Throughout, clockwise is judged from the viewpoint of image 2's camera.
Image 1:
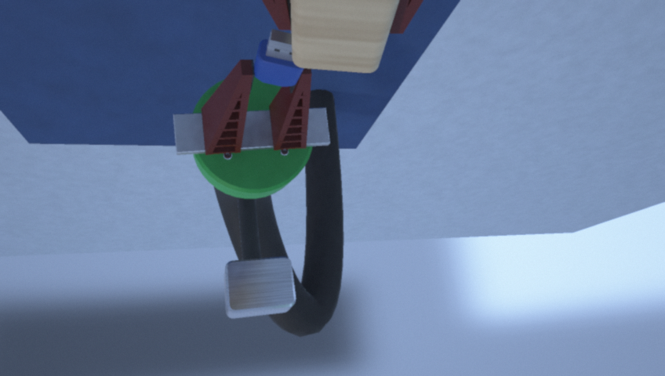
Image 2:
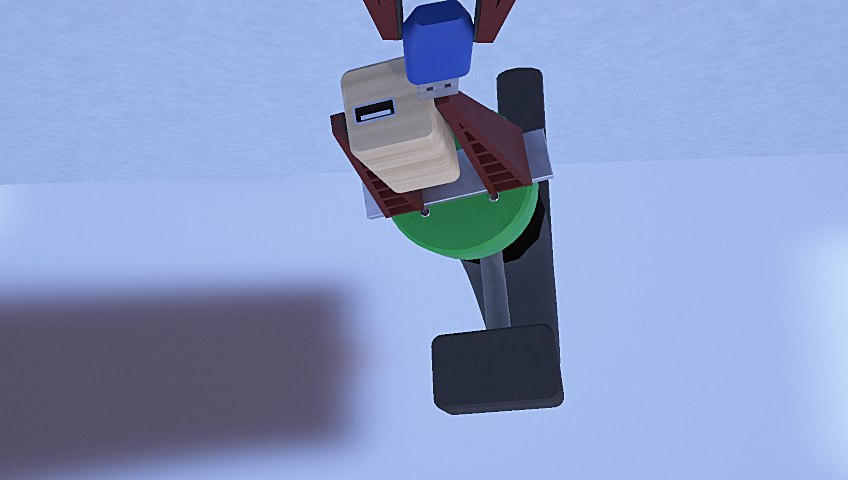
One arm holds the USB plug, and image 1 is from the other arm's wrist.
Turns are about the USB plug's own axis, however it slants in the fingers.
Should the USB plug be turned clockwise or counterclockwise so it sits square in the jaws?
clockwise
